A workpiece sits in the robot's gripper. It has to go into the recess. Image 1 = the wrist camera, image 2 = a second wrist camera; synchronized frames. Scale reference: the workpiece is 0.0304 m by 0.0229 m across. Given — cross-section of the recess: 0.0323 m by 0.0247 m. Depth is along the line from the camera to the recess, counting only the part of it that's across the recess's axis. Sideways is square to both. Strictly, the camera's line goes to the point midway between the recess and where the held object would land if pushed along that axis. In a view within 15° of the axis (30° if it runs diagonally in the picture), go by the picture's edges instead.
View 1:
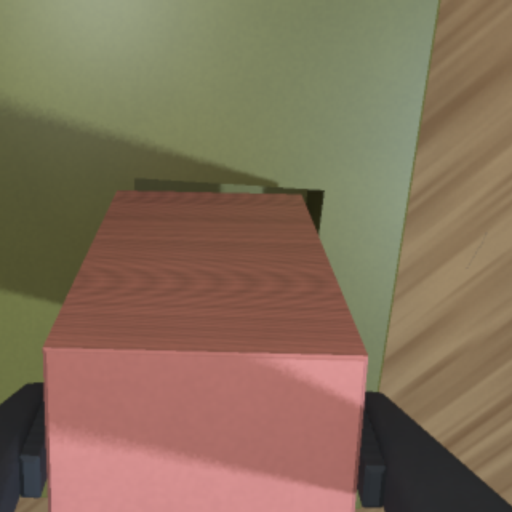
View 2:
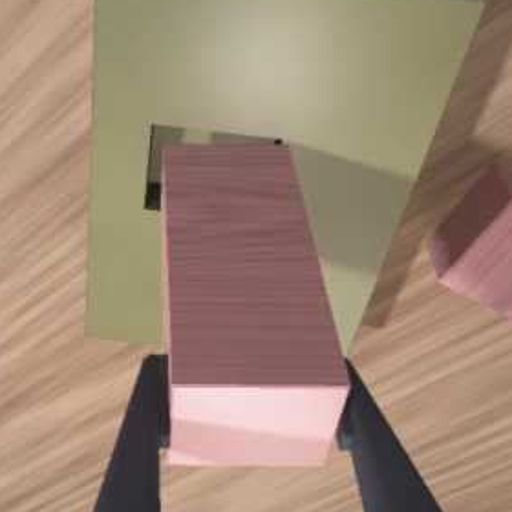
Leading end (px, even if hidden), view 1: (207, 259)
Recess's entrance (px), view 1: (223, 255)
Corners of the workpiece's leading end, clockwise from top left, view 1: (119, 192), (298, 196), (291, 323), (120, 319)
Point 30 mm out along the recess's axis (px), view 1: (246, 306)
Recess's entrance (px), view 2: (209, 176)
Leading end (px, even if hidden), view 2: (221, 184)
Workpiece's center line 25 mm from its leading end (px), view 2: (229, 244)
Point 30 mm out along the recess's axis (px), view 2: (204, 246)
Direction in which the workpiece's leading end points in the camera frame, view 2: [0.01, -0.73, 0.68]
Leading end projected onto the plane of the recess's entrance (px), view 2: (221, 177)
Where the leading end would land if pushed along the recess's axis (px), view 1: (205, 254)
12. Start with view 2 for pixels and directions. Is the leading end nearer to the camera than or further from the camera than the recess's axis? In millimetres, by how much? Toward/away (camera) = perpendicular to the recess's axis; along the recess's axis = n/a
0.3 mm further
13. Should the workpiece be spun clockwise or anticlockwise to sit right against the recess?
clockwise
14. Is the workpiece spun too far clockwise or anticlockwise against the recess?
anticlockwise
